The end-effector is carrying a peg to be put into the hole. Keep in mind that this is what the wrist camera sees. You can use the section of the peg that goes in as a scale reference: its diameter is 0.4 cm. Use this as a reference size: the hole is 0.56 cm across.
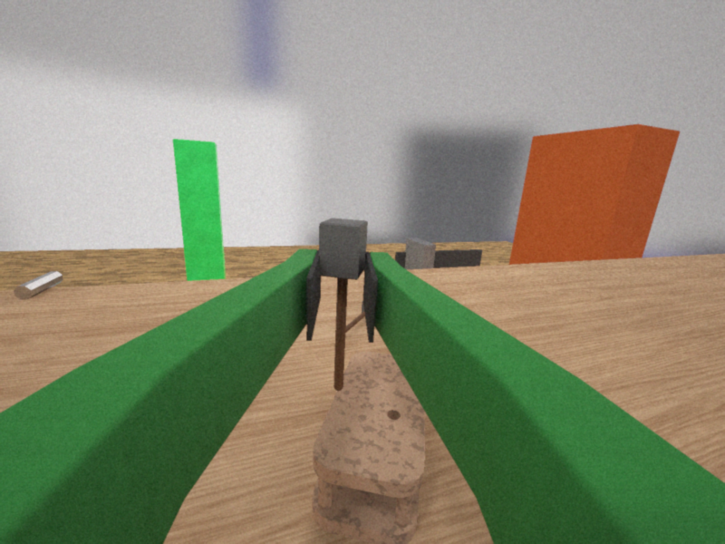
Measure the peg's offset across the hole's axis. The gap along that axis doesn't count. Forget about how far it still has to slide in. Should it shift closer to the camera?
Yes

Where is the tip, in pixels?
[338, 389]

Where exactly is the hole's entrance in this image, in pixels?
[393, 414]

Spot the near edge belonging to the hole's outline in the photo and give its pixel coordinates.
[393, 419]

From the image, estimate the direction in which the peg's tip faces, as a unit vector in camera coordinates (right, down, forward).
[-0.05, 0.96, 0.28]

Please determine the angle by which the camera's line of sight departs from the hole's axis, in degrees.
51°

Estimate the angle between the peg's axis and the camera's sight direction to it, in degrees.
54°

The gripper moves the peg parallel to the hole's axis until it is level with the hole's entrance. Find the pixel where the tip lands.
[337, 402]
